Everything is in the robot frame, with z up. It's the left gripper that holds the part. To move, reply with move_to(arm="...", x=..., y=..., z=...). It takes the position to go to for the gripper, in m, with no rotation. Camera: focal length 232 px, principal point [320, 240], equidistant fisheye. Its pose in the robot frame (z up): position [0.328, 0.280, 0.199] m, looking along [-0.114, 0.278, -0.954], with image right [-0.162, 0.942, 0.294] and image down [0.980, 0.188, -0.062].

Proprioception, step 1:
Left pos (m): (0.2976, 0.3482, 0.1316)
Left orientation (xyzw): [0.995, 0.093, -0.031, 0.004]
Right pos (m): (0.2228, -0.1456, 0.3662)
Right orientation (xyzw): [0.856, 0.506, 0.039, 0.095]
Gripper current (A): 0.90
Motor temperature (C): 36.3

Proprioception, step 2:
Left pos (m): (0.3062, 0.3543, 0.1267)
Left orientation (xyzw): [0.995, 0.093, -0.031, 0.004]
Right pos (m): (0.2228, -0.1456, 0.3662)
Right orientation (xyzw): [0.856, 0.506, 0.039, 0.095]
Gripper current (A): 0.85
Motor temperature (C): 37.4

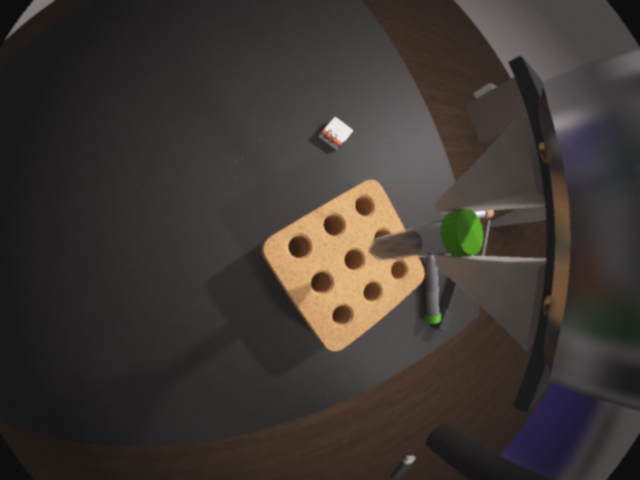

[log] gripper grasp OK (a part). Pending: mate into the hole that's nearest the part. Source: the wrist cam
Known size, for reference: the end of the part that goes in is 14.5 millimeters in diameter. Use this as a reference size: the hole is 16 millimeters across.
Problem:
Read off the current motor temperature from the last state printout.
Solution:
37.4 C

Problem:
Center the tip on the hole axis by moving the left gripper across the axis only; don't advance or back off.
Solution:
move_to(arm="left", x=0.3124, y=0.3564, z=0.1267)
